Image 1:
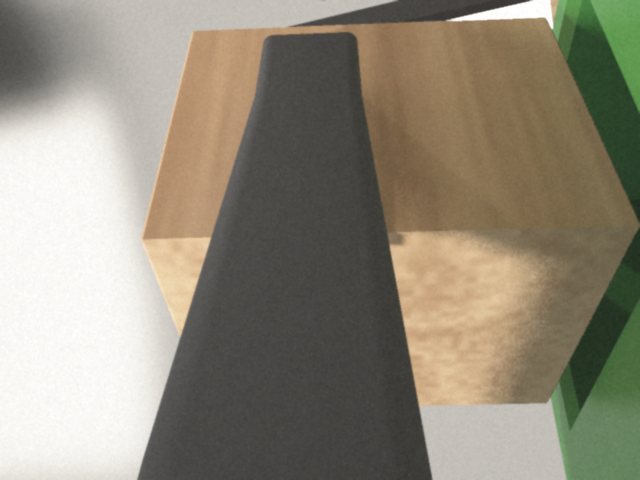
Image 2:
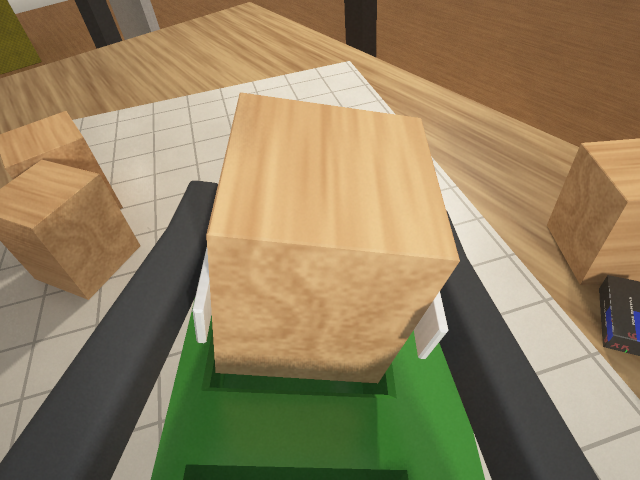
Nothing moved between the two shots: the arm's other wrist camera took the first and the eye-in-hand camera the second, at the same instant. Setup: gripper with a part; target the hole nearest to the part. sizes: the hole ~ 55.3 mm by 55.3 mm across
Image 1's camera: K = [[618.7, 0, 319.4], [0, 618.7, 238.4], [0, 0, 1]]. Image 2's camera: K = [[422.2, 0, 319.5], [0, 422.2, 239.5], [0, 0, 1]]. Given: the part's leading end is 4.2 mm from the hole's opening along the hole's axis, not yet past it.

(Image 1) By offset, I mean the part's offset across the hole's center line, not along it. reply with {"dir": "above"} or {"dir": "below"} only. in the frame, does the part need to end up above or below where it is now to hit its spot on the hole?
{"dir": "above"}
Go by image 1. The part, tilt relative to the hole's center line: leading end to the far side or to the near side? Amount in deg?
Far side, 4°
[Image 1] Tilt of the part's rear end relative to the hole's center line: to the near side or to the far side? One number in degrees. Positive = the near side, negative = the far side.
4
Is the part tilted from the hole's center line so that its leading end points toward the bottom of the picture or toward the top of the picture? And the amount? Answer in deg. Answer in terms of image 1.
Up, 1°
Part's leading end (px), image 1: [548, 214]
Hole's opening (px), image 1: [572, 205]
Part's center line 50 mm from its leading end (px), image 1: [272, 222]
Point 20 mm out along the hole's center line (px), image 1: [459, 207]
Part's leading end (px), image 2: [300, 308]
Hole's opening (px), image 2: [302, 312]
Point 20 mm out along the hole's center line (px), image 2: [308, 276]
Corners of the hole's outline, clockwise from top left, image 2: [233, 248], [372, 258], [389, 392], [208, 384]
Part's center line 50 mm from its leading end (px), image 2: [325, 205]
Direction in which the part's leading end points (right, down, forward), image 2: [-0.16, 0.64, 0.75]
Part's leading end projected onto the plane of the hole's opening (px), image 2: [299, 315]
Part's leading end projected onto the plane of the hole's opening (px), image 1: [572, 214]
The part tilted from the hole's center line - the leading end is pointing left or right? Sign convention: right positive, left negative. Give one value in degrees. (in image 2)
-3
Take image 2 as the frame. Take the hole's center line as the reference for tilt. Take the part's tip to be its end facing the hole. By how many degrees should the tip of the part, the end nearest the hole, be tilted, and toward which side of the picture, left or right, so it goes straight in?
3° to the right
